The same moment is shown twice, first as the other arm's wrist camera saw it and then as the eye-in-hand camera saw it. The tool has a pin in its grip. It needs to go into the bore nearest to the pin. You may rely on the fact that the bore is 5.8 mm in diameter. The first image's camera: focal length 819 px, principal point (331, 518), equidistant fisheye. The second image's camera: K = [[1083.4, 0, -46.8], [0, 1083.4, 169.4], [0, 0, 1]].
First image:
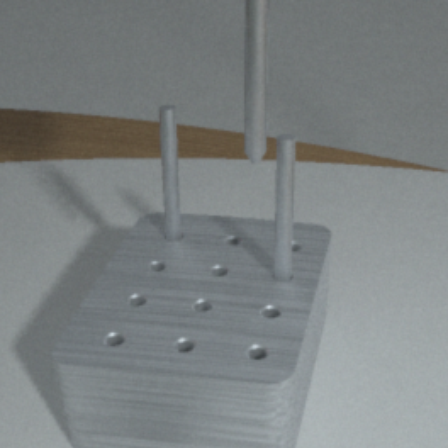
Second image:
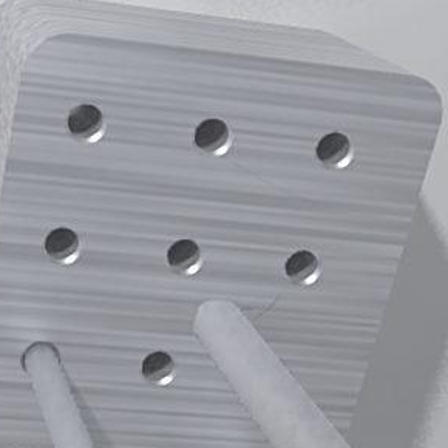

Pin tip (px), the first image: (255, 162)
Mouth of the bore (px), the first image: (257, 352)
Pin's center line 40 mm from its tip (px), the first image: (257, 10)
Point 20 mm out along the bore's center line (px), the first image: (257, 293)
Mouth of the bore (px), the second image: (86, 122)
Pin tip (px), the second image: (207, 309)
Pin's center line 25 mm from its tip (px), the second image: (299, 433)
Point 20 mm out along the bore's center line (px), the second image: (118, 163)
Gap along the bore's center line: 56.9 mm
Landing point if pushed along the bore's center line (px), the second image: (90, 150)
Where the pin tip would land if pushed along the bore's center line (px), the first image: (255, 342)

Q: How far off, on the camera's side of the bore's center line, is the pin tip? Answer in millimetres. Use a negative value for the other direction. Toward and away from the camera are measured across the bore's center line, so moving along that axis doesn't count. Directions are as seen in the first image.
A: -4.9

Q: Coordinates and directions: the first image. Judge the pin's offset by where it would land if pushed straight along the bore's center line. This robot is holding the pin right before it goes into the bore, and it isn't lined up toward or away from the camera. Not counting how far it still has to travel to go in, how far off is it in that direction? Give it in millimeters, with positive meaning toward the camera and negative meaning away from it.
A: -4.9 mm

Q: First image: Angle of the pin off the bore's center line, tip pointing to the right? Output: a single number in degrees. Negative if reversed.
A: 0
